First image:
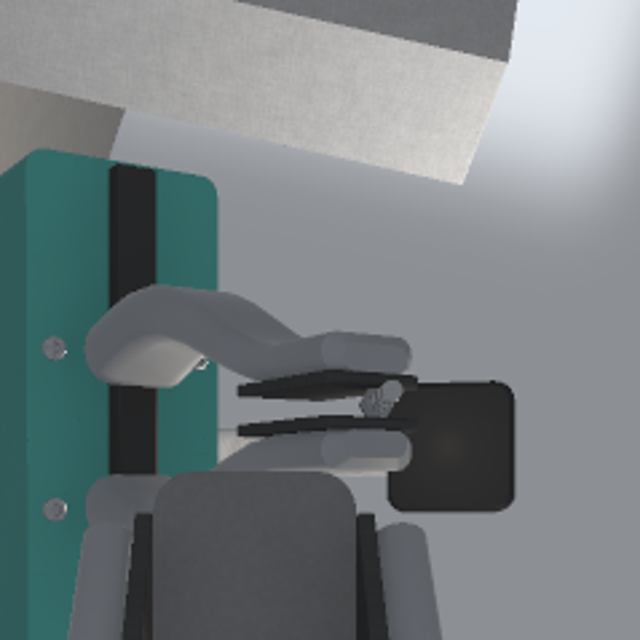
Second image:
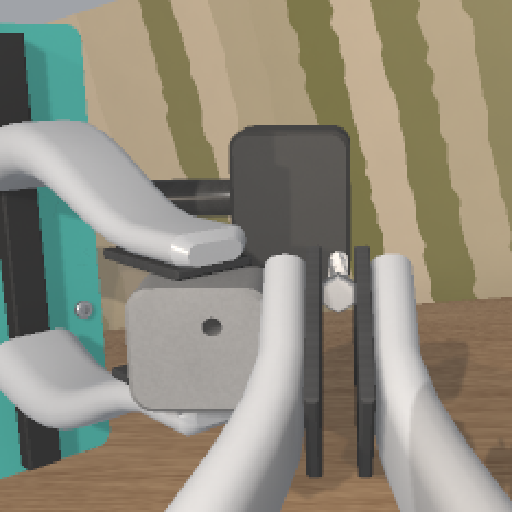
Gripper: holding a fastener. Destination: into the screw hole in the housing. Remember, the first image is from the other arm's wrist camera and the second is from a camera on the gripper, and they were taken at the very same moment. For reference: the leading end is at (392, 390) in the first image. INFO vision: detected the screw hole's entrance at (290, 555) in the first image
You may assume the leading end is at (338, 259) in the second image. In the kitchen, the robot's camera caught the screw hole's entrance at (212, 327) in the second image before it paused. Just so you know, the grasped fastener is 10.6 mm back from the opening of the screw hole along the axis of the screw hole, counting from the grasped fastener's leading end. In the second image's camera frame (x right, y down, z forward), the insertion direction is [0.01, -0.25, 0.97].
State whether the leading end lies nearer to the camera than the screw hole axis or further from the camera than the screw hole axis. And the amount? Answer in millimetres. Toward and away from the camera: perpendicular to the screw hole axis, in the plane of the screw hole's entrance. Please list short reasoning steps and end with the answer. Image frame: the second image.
Leading end at (338, 259), screw hole at (212, 327)
Gap along the axis ≈ 10.6 mm
Pushed straight in, it lands at (338, 245)
Its miss has a component of 108.6 px nearer to the camera
Scale that way ≈ 5.53 px/mm
Offset = 108.6 / 5.53 = 19.6 mm
Answer: Nearer, 19.6 mm

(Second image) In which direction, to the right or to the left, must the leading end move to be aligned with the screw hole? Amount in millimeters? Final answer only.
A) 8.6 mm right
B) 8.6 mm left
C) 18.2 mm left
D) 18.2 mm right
C

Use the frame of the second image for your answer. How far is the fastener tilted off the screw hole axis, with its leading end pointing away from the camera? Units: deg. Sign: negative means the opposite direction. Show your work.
Leading end at (338, 259)
20 mm back along its center line: (338, 291)
If it were straight, that would be at (339, 292)
The difference has a component of 0.3 px nearer to the camera
At about 6.91 px/mm, that's 0.3 / 6.91 = 0.0 mm
Its back end leans asin(0.0 / 20) = 0° that way
Answer: 0
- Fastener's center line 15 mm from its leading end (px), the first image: (380, 401)
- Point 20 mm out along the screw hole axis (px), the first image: (285, 549)
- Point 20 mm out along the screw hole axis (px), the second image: (195, 365)
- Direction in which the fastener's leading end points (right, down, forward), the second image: [0.02, -0.25, 0.97]
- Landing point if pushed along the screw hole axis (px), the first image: (403, 382)

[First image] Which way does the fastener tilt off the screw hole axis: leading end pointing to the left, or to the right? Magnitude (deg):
0°
